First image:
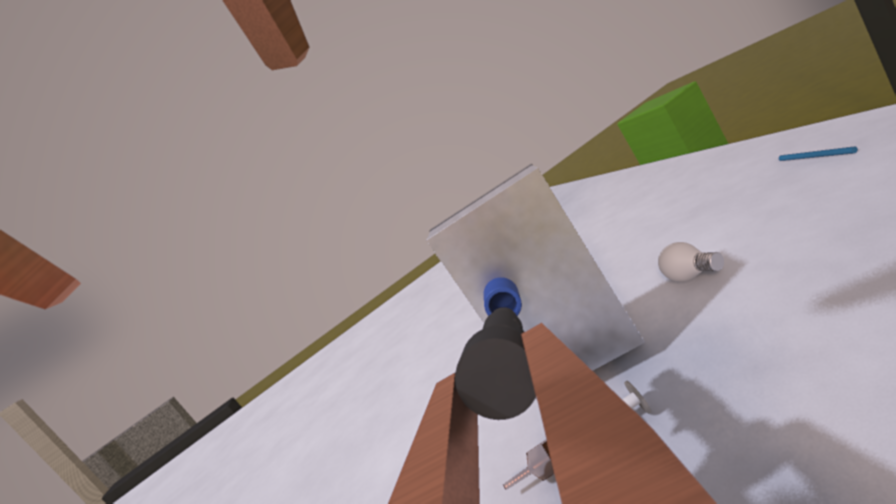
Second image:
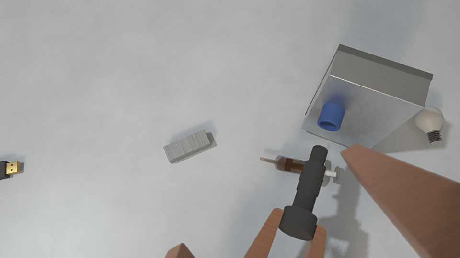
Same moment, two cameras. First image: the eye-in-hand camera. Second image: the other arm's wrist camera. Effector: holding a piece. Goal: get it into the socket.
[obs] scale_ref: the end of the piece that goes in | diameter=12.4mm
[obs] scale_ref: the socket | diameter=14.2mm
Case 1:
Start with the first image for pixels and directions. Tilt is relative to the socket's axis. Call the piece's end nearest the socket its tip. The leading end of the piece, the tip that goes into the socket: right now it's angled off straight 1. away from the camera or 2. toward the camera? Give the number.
1
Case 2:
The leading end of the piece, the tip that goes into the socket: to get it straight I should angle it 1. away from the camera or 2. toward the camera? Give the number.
2
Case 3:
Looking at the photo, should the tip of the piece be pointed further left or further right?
It should be pointed further left.
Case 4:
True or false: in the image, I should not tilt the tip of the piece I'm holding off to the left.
False
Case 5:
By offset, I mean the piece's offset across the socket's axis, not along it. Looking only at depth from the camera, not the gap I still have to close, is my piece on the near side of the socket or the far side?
It's on the near side.
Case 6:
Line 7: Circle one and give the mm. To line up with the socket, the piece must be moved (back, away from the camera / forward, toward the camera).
Back, away from the camera, 1.6 mm
